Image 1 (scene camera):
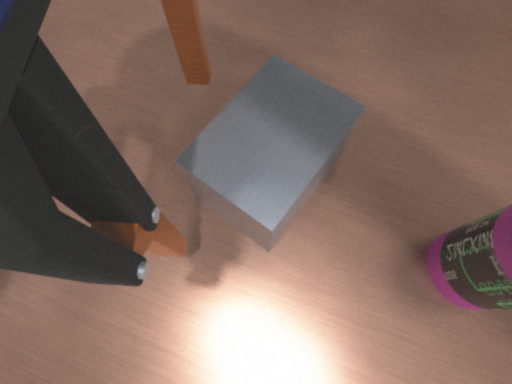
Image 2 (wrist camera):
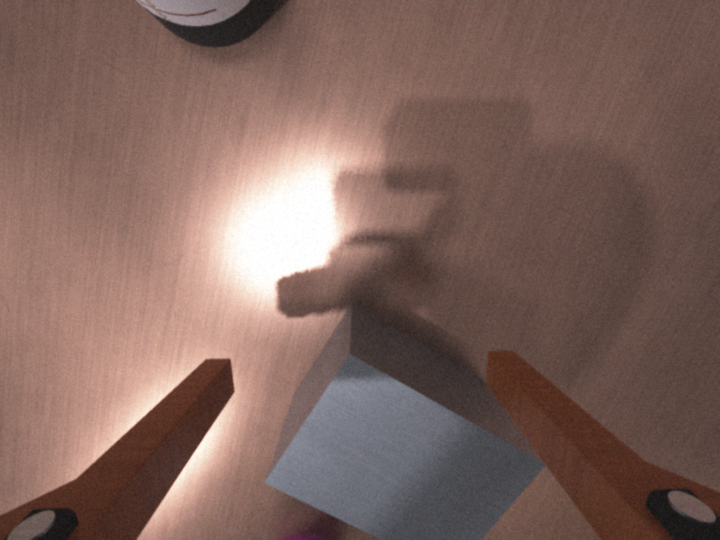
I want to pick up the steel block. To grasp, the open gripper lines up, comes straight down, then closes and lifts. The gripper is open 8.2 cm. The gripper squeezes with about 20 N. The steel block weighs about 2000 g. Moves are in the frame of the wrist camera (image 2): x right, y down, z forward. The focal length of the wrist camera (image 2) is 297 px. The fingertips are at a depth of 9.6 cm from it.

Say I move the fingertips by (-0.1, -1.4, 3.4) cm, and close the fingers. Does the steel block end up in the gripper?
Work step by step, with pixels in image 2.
Open fingertips: (264, 315) and (451, 310)
Their height above the table: 1.8 cm
Way in: clear.
The fingers overlap it by 3.5 cm from their tips.
They meet a corner or a slope.
That's too steep for friction to hold.
Answer: No
